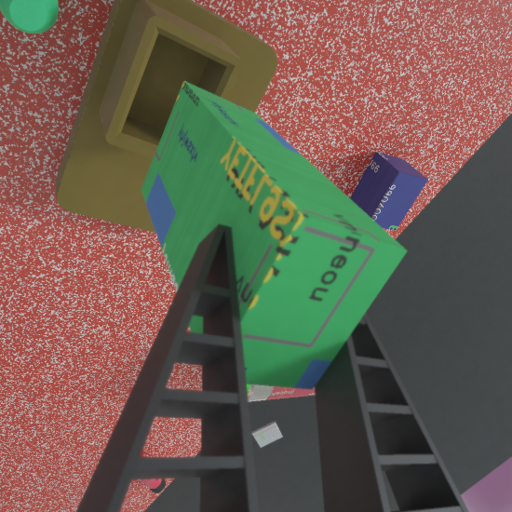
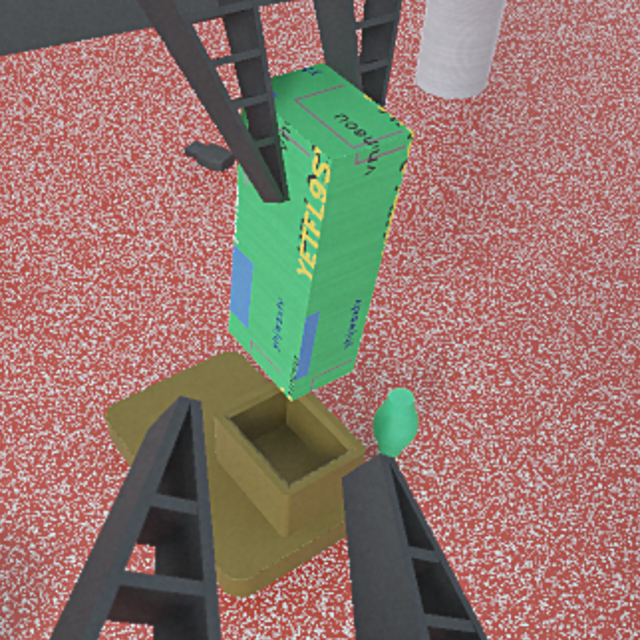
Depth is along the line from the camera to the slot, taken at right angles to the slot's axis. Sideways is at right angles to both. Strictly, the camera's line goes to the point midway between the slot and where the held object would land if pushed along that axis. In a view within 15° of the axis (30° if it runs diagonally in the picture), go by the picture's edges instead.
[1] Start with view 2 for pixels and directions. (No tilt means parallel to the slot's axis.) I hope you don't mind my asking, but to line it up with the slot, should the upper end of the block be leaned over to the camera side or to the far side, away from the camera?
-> Far side

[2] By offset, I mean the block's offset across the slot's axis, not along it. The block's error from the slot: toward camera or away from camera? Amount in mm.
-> Away from camera, 1.2 mm.

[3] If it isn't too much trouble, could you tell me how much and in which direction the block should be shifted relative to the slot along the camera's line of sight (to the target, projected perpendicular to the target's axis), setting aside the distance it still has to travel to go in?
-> 1.2 mm toward the camera

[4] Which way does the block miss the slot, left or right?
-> left

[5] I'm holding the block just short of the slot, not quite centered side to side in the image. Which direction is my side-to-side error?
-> Leftward.

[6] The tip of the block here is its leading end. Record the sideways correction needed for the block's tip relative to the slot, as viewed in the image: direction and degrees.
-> Right, 4°

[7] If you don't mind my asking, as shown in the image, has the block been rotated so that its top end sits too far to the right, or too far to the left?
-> Its top end sits 4° too far to the right.
